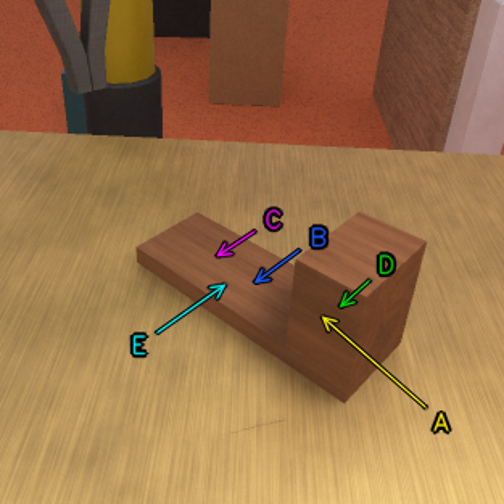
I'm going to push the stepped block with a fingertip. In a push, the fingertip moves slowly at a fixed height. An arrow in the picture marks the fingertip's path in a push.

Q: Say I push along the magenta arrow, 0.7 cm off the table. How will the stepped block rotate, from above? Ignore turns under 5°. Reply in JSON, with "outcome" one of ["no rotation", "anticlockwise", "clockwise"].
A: {"outcome": "anticlockwise"}
